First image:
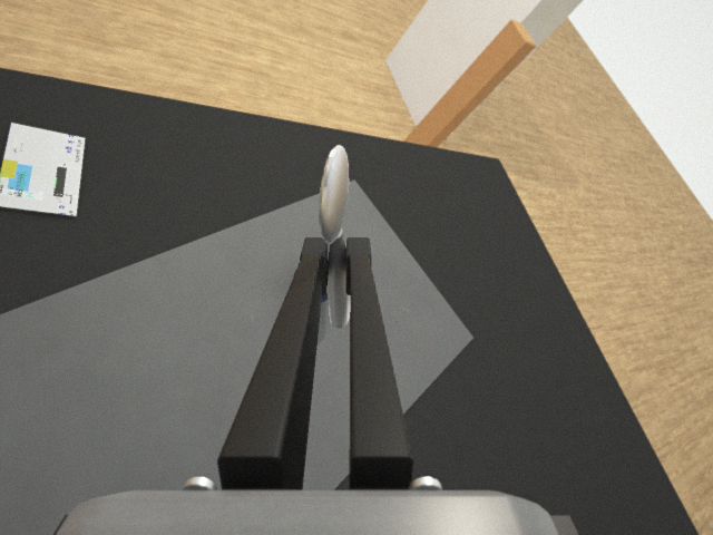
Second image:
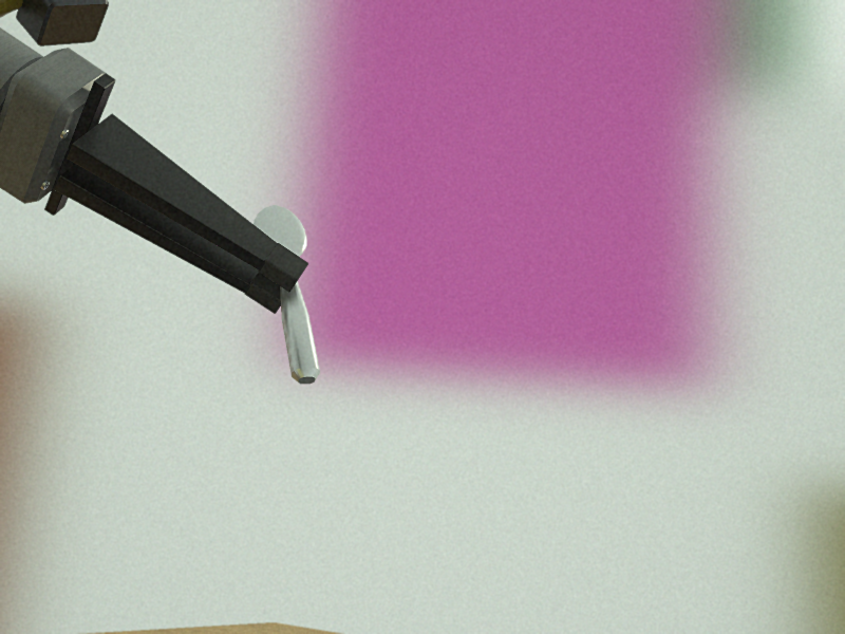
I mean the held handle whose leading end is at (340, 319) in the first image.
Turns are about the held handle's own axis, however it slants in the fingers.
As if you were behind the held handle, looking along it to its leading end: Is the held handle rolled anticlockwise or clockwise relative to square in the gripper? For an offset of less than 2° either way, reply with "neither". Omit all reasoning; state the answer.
clockwise

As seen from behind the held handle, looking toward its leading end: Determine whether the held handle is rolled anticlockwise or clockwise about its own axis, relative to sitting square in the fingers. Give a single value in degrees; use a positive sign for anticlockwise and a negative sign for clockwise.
-17.5

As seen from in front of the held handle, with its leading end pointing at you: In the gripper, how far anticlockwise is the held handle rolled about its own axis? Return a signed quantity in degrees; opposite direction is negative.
17.5
